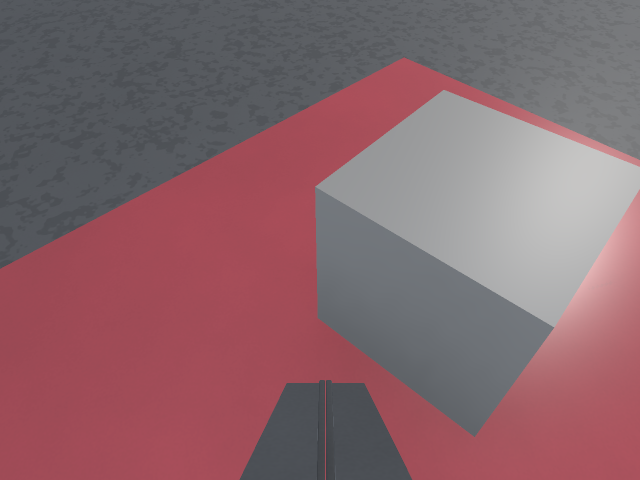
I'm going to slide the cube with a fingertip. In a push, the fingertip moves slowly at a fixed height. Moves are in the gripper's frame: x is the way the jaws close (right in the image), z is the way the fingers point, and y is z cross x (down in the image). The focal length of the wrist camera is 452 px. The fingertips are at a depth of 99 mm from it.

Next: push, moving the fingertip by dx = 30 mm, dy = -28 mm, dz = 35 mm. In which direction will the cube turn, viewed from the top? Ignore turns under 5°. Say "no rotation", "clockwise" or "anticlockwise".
clockwise

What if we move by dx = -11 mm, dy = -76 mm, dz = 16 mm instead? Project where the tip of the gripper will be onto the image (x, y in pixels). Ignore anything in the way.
(278, 69)
